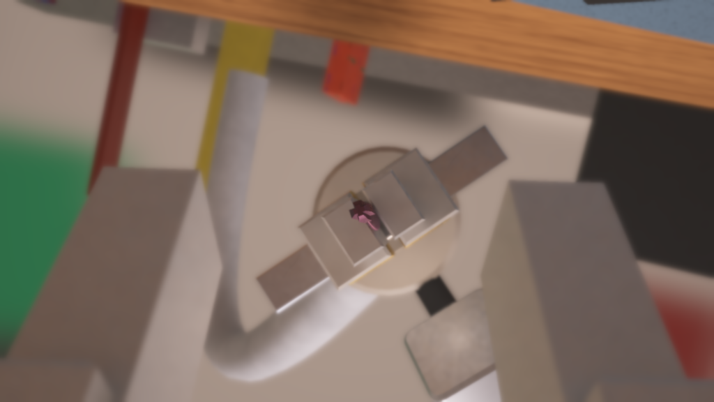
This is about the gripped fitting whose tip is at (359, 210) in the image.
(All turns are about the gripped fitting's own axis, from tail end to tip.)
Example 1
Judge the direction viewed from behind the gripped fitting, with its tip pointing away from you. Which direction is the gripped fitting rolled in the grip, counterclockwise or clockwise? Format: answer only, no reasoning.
Counterclockwise
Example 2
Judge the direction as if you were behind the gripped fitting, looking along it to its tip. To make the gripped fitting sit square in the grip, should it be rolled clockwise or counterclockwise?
Clockwise
